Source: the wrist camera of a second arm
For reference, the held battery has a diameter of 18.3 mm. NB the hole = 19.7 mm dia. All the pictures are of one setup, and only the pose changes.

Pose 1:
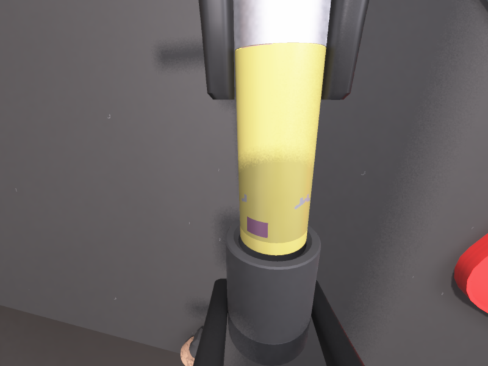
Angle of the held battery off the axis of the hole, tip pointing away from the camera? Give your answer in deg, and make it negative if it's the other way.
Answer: +1.7
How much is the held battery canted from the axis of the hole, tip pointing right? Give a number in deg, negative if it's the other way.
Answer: +0.9
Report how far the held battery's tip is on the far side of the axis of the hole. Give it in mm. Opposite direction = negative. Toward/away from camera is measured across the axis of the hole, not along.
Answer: -1.9
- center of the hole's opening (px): (272, 235)
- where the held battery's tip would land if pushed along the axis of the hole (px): (272, 239)
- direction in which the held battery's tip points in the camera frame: [0.02, 0.92, 0.39]

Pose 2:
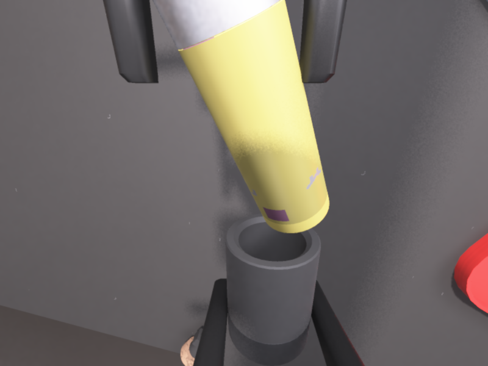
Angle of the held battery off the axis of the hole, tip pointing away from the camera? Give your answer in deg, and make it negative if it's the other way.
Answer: +22.6
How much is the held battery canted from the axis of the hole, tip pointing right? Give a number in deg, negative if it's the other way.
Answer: +17.7
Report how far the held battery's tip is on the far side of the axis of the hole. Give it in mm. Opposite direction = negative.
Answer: +1.4
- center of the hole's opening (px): (272, 235)
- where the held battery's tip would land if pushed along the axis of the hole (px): (292, 234)
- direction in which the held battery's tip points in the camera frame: [0.37, 0.71, 0.60]

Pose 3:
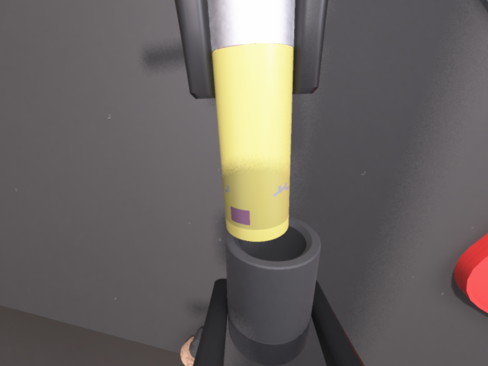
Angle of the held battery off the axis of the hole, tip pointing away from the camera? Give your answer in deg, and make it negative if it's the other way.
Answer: +0.3
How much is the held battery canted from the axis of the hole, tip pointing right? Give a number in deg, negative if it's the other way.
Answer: +2.5
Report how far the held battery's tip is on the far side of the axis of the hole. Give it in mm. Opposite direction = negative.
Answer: +1.9
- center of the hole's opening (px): (272, 235)
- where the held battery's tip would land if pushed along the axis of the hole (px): (256, 230)
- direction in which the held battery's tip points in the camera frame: [0.04, 0.93, 0.36]

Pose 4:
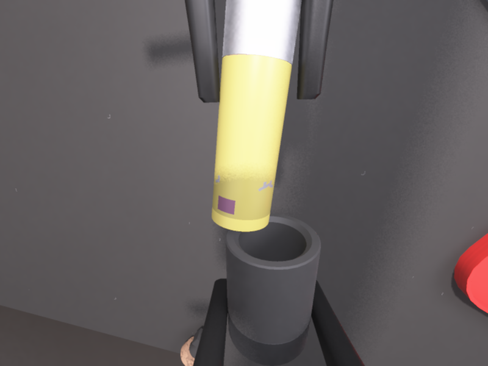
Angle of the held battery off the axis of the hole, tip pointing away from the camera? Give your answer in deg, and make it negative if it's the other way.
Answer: -4.3
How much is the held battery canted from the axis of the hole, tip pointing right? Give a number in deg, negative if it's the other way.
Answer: -5.7
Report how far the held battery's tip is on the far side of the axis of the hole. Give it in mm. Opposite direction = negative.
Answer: +7.3
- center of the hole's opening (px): (272, 235)
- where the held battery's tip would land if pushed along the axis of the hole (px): (240, 221)
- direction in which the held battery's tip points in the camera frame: [-0.10, 0.95, 0.29]

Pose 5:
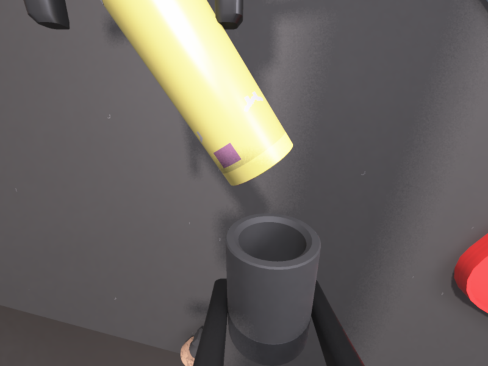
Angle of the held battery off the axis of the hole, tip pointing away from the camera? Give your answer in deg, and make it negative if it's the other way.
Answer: -0.8
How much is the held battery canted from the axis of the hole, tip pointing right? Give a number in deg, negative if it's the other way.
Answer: +33.8
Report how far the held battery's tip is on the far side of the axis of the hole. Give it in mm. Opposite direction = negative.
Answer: -2.1
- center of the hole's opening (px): (272, 235)
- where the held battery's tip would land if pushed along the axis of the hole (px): (259, 238)
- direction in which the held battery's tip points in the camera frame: [0.55, 0.80, 0.23]

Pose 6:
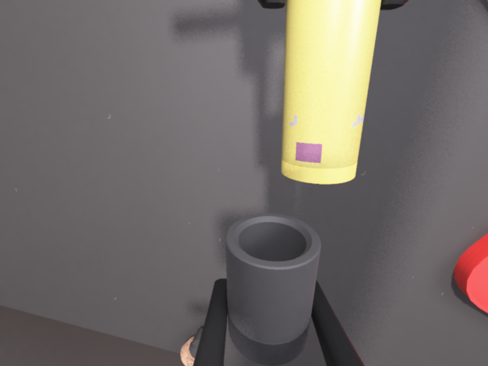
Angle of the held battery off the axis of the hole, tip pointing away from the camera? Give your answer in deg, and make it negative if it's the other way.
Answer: -0.4
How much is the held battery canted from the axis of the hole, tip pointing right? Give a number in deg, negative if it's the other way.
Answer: +1.7
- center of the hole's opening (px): (272, 235)
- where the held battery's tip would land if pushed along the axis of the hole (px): (309, 235)
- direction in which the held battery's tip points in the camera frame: [0.03, 0.94, 0.35]

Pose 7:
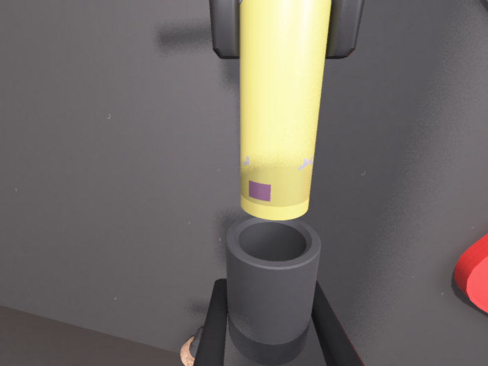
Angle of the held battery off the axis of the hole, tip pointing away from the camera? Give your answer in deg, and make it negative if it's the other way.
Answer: 0.0
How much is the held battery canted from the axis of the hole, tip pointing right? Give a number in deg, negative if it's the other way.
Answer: 0.0
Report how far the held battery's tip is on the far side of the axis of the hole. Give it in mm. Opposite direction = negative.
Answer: 0.0
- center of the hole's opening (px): (272, 235)
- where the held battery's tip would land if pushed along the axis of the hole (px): (272, 235)
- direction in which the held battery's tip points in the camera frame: [0.00, 0.93, 0.36]

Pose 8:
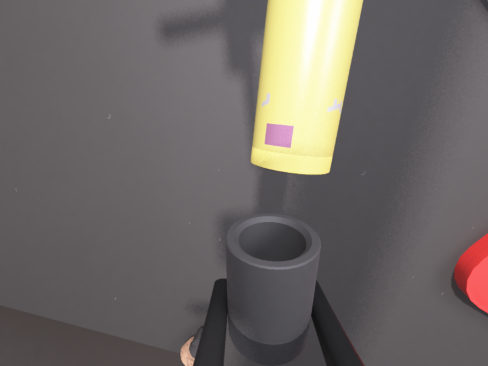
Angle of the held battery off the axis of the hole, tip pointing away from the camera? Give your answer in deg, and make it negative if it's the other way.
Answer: -7.3
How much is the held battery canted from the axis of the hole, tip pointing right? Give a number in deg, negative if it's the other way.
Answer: -4.4
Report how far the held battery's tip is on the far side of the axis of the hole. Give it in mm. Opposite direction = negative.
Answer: -4.3
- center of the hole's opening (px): (272, 235)
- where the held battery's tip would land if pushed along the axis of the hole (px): (283, 245)
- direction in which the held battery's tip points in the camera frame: [-0.10, 0.96, 0.25]
